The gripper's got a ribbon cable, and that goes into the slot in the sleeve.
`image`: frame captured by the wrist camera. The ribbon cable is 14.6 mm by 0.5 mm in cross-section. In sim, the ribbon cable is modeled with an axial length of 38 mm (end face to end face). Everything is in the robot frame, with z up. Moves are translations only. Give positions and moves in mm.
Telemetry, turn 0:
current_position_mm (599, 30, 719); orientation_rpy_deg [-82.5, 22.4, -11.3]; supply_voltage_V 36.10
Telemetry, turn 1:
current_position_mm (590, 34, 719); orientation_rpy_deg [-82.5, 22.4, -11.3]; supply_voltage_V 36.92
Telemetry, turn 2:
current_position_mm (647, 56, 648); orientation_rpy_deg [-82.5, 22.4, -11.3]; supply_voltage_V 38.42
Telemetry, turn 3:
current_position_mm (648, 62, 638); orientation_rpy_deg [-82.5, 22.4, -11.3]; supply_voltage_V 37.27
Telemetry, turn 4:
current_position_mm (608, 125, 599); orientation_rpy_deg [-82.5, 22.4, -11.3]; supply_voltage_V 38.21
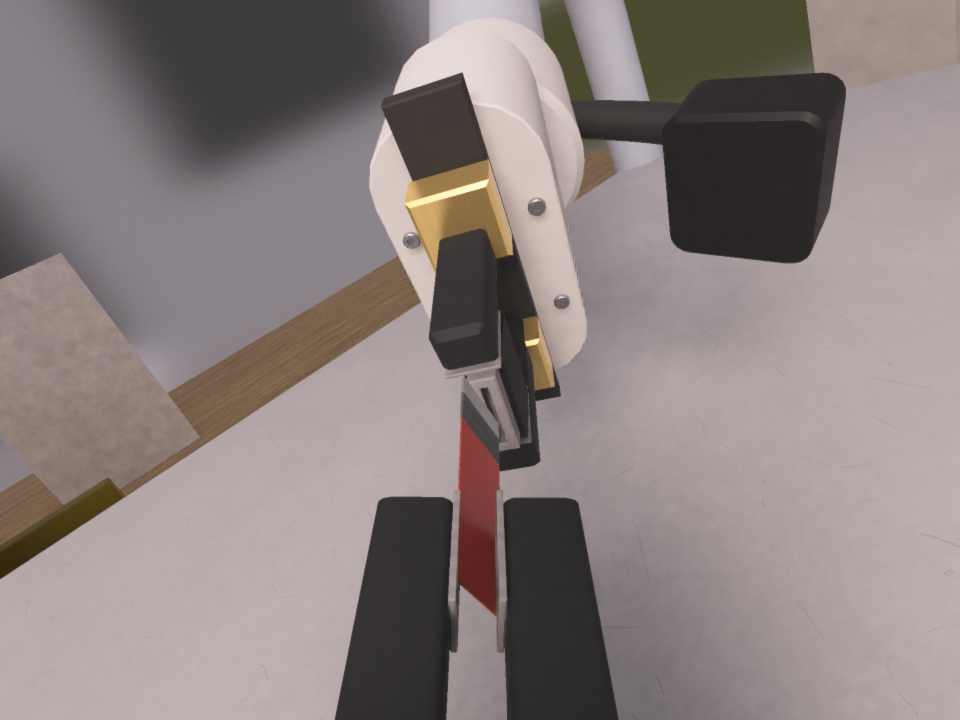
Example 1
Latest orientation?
[-82.5, 22.4, -11.3]
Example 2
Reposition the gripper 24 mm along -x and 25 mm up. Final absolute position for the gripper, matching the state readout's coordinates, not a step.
(584, 125, 624)
